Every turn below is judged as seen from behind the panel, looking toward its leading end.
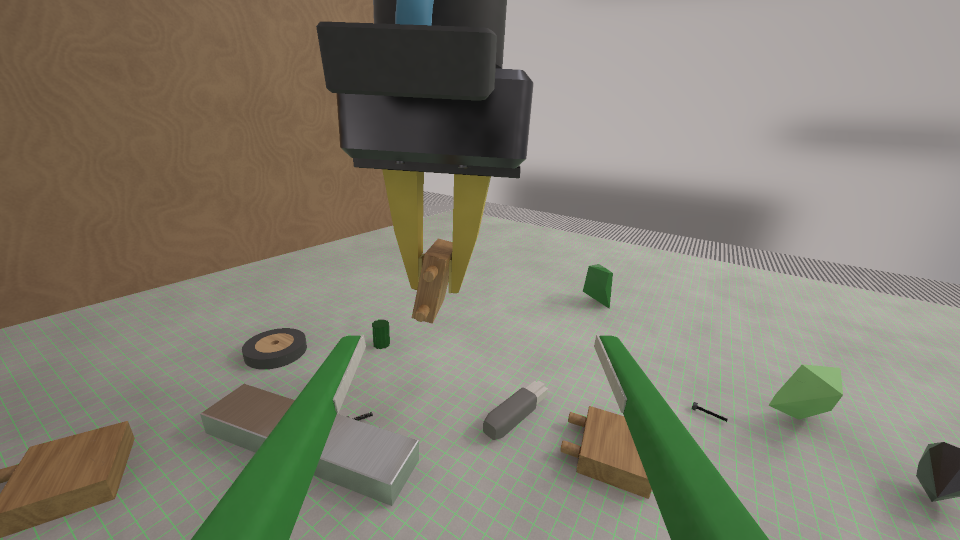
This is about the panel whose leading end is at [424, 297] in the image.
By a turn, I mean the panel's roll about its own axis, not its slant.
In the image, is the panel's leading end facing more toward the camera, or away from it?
Toward

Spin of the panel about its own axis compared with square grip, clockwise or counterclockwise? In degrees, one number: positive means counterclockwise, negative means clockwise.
11
